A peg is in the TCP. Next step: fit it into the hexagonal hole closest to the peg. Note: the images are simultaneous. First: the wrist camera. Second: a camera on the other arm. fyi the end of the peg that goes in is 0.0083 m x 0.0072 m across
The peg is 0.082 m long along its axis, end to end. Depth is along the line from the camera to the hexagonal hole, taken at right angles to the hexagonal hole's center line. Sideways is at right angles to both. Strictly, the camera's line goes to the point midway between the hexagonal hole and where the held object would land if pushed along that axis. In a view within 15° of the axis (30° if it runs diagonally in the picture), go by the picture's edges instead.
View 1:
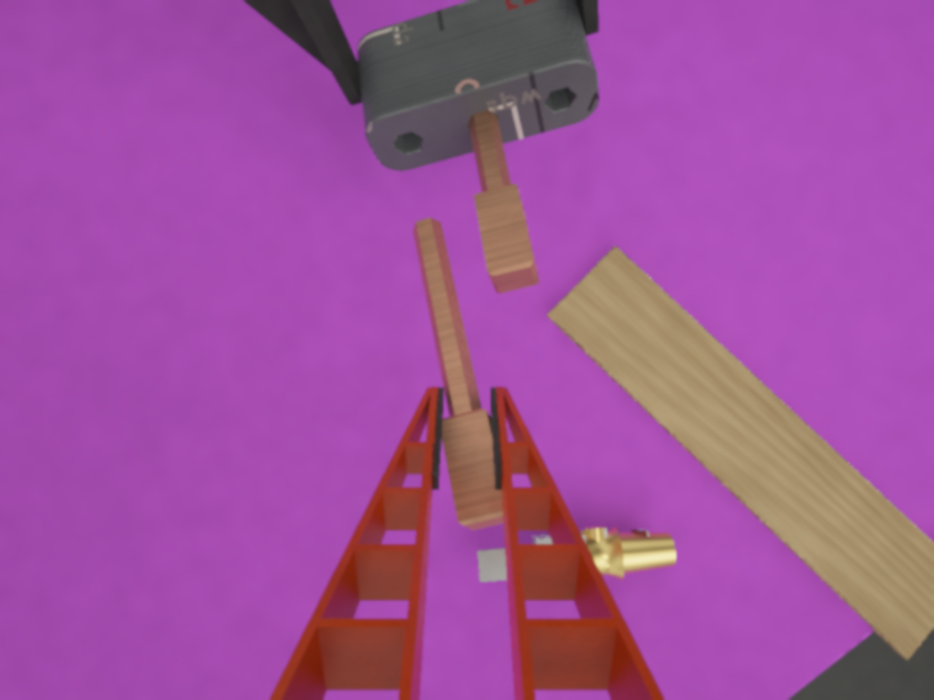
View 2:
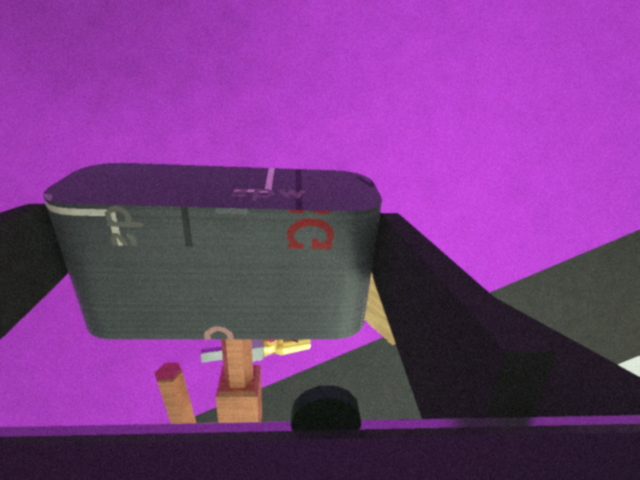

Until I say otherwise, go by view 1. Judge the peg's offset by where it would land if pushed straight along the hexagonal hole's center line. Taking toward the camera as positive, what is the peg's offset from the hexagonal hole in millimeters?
-2.5 mm
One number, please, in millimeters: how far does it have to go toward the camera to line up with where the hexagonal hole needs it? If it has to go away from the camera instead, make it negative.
+2.5 mm
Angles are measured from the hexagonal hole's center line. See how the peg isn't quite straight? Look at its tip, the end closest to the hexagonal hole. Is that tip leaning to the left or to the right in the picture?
Left
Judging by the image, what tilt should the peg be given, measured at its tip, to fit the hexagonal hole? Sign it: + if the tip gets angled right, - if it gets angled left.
3°
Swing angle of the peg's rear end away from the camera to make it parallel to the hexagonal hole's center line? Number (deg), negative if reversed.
-1
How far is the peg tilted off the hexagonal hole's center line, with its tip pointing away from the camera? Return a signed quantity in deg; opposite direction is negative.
-1
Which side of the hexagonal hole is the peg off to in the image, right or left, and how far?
Right, 1.8 mm
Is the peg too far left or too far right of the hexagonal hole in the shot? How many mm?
Right, 1.8 mm
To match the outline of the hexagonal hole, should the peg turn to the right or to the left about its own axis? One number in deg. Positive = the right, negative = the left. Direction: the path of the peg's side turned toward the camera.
0
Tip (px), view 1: (426, 224)
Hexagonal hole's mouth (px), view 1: (408, 143)
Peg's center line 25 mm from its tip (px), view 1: (442, 303)
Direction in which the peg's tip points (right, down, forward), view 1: [-0.20, -0.90, 0.40]
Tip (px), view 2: (168, 370)
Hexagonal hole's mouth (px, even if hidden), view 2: (144, 304)
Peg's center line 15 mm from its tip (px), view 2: (177, 403)
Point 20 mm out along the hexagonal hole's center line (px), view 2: (156, 361)
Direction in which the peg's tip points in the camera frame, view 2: [0.01, -0.86, -0.51]
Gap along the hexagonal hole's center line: 27.0 mm
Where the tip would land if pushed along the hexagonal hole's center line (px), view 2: (153, 297)
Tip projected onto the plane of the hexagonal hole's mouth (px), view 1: (415, 148)
